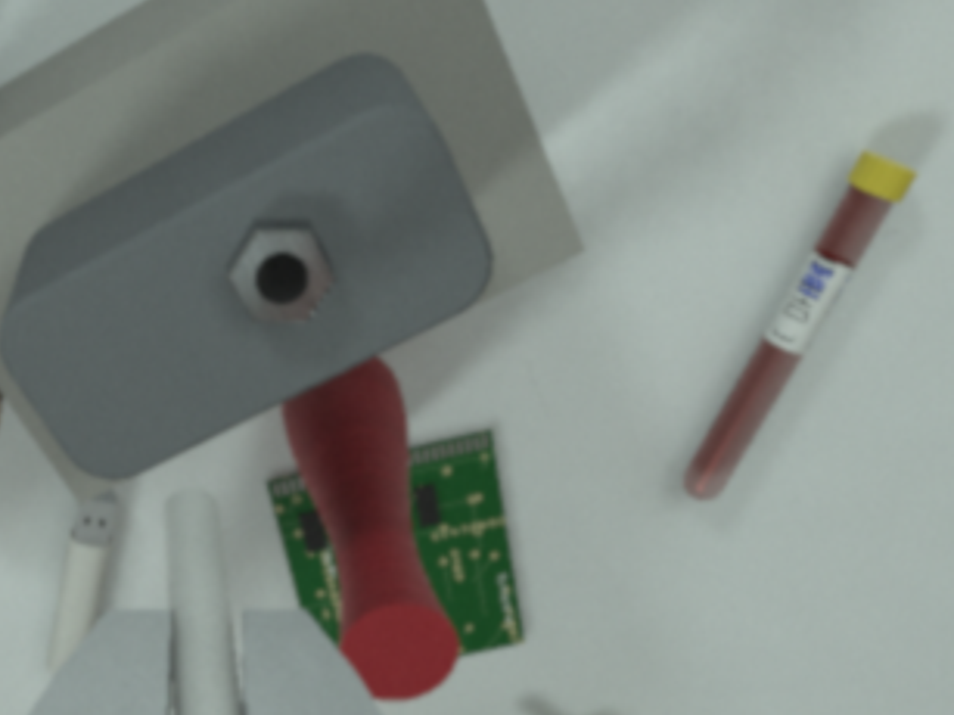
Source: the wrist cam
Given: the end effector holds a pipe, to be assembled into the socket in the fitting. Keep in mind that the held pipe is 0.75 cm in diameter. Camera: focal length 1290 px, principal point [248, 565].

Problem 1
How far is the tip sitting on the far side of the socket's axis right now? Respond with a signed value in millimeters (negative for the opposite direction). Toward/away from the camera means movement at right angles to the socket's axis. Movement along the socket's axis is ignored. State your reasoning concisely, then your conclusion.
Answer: Tip at [190, 511], socket at [281, 278]
Gap along the axis ≈ 24.9 mm
Pushed straight in, it lands at [190, 427]
Its miss has a component of 141.3 px to the far side
Scale that way ≈ 6.44 px/mm
Offset = 141.3 / 6.44 = 21.9 mm
Answer: 21.9

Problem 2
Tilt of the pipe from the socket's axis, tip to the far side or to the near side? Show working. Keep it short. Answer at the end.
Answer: Tip at [190, 511]
30 mm back along its center line: [203, 654]
If it were straight, that would be at [190, 644]
The difference has a component of 12.1 px to the far side
At about 7.13 px/mm, that's 12.1 / 7.13 = 1.7 mm
Its back end leans asin(1.7 / 30) = 3° that way, so its tip points to the near side
Answer: near side

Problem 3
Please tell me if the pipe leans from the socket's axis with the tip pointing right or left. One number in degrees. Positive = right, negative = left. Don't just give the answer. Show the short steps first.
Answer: Tip at [190, 511]
30 mm back along its center line: [203, 654]
If it were straight, that would be at [190, 644]
The difference has a component of 11.1 px right
At about 8.8 px/mm, that's 11.1 / 8.8 = 1.3 mm
Its back end leans asin(1.3 / 30) = 2° that way, so its tip points left
Answer: -2

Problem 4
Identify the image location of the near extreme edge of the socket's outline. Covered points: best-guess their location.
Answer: [280, 252]

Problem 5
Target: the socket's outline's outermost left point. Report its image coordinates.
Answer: [254, 280]

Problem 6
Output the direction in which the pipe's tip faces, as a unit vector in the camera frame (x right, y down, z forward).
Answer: [-0.08, -0.58, 0.81]

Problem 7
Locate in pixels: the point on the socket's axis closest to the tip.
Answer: [294, 349]

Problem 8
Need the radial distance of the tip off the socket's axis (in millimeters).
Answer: 26.4
